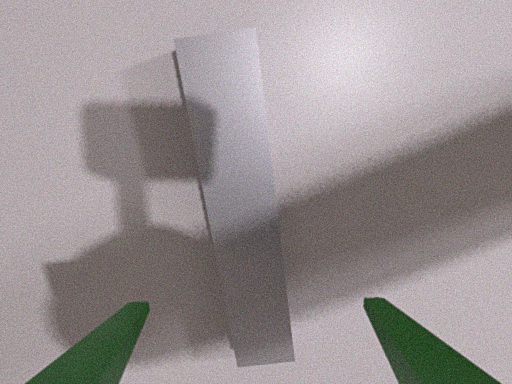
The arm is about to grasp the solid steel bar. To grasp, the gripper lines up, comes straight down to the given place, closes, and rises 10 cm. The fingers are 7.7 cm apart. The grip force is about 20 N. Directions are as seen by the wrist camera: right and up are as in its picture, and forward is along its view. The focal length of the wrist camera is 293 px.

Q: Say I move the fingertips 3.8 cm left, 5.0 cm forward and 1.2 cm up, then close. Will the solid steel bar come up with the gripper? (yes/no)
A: no

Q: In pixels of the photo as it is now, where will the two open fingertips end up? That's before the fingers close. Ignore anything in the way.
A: (111, 245) and (257, 243)
